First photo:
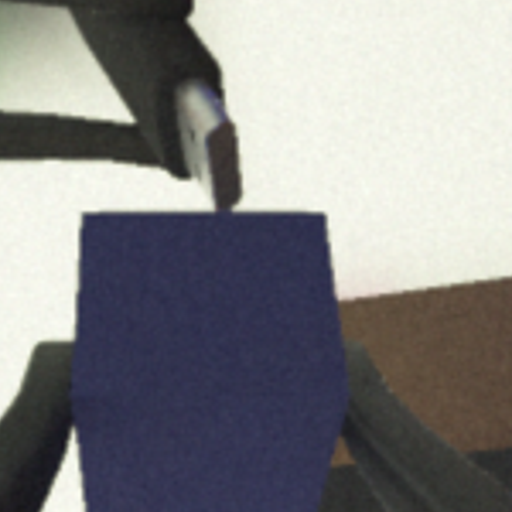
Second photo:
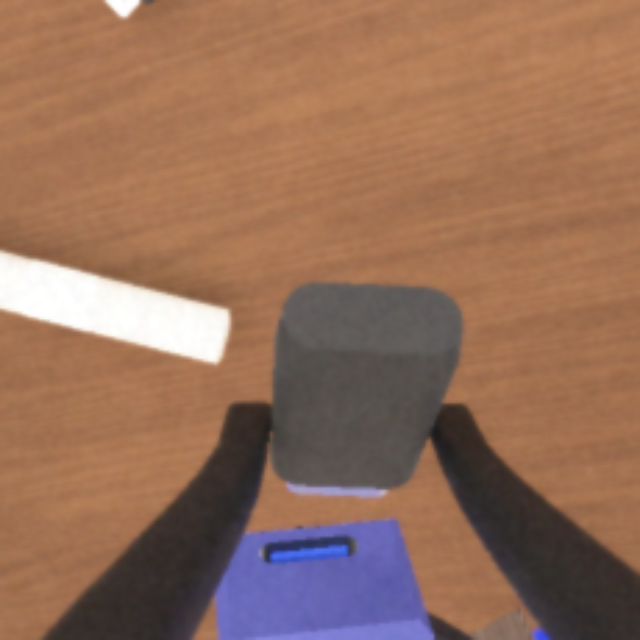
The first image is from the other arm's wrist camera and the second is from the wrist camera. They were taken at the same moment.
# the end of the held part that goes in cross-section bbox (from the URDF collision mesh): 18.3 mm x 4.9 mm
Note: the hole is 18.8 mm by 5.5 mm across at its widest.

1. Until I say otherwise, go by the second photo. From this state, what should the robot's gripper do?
Tilt the held part's tail end 3.6° to the left and 23.8° away from the viewer, pivoting on its tip. Twist it 8.6° anticlockwise, as seen from its tail end. Shift the held part 5 mm to the left and 1 mm away from the viewer. Then guide it straight in.

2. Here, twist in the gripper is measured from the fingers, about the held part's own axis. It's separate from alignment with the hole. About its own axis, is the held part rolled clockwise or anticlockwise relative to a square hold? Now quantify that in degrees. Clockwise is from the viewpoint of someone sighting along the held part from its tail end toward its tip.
clockwise, 0.6°

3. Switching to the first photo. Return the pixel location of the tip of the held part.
[225, 169]

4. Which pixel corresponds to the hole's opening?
[245, 295]

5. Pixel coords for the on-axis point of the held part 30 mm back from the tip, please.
[140, 44]

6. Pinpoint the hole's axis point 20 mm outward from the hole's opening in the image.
[238, 186]

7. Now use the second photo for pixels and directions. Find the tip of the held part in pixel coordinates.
[337, 482]

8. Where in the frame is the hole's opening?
[309, 549]

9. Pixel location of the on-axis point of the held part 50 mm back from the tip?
[371, 326]

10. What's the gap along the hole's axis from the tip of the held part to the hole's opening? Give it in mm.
19 mm

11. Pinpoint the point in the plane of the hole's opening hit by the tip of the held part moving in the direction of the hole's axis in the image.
[335, 555]

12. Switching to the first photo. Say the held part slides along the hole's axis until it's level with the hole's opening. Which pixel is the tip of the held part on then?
[231, 273]
